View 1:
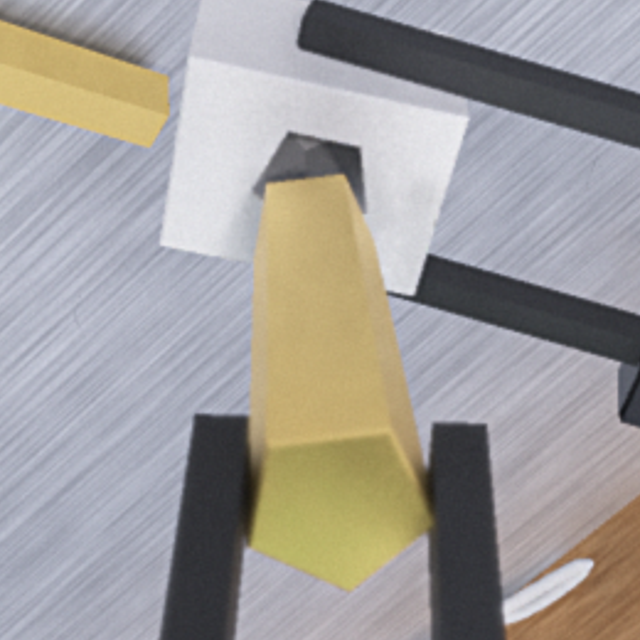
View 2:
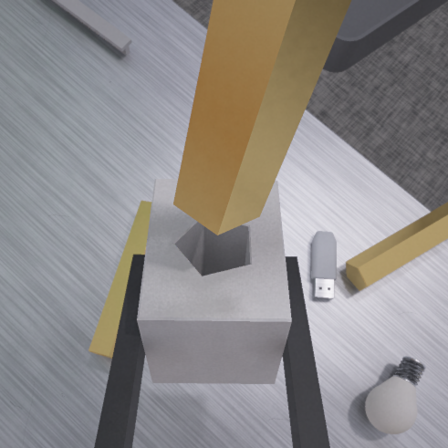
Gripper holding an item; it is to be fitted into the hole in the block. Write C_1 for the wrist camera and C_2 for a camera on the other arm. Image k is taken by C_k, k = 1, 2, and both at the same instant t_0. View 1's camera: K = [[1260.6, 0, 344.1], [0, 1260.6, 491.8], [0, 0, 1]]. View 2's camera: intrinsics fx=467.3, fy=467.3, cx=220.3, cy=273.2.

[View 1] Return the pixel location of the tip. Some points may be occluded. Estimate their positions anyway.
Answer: [311, 229]
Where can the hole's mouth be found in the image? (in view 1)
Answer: [313, 185]
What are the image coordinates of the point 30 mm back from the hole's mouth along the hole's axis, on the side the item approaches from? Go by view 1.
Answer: [310, 273]
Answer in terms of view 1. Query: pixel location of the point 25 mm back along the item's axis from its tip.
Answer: [316, 281]
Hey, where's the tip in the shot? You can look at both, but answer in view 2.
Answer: [216, 201]
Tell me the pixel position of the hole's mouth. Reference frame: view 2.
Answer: [215, 243]
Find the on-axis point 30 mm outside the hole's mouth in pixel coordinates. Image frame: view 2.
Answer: [217, 154]
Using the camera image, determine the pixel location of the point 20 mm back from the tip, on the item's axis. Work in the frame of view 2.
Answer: [236, 134]
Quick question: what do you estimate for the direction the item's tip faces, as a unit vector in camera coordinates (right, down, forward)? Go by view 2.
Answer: [-0.22, 0.57, 0.79]
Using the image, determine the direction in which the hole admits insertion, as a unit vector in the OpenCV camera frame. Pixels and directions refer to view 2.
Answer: [-0.02, 0.59, 0.81]
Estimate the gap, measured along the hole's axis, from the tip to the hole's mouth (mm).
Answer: 15.8
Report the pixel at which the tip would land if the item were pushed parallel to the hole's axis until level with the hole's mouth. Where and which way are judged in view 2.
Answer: [216, 243]
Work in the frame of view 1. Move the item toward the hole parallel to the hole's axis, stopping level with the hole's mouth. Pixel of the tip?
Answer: [313, 185]
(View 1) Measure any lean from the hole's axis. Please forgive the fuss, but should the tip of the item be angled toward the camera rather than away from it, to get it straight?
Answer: Yes
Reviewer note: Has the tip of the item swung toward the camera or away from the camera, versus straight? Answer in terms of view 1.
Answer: The tip has swung 11° away from the camera.
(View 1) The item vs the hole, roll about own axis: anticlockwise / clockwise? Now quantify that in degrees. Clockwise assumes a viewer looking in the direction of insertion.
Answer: 19° anticlockwise
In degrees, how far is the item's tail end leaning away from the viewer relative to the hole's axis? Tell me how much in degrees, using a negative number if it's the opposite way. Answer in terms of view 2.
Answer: 0
